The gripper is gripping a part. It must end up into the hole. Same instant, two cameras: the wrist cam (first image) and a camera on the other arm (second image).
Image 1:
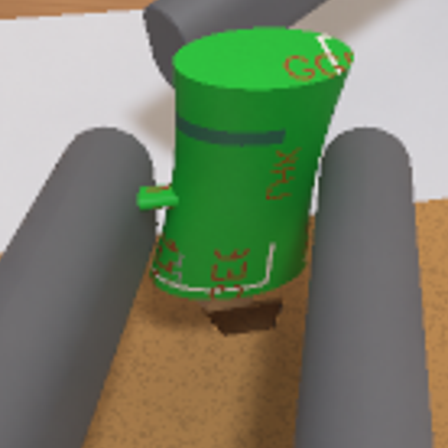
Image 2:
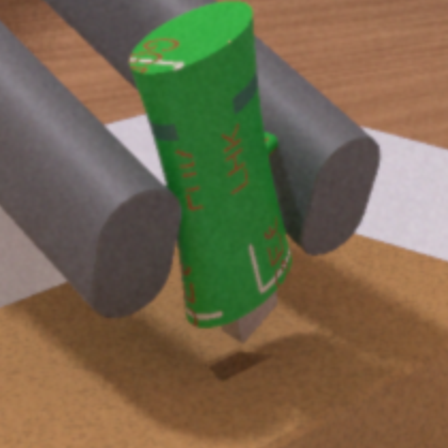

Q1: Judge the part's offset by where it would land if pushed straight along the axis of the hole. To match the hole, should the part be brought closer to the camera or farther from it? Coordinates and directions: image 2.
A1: Closer
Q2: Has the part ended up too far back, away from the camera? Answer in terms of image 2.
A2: Yes
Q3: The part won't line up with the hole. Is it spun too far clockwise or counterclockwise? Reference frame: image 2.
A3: It's spun 12° too far counterclockwise.
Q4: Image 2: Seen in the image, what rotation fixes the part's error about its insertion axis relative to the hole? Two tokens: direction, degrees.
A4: clockwise 12
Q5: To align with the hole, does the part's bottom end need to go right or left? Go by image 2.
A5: left
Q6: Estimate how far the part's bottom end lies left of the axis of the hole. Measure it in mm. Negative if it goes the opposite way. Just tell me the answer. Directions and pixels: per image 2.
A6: -1.7
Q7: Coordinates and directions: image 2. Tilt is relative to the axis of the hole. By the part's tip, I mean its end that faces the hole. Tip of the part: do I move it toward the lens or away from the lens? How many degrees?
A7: Toward the lens, 8°
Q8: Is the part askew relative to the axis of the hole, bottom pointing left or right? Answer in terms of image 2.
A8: right
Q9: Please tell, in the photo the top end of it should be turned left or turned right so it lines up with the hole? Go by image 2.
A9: right
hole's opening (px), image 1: (245, 317)
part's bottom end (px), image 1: (224, 297)
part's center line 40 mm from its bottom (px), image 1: (262, 81)
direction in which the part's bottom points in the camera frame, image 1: [-0.20, 0.73, 0.66]
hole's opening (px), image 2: (236, 360)
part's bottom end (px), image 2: (247, 322)
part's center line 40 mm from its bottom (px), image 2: (197, 62)
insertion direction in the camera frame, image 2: [-0.03, 0.86, 0.50]
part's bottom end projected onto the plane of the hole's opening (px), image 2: (248, 354)
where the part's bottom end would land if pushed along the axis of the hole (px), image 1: (227, 320)
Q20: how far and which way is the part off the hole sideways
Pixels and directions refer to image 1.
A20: 2.7 mm left
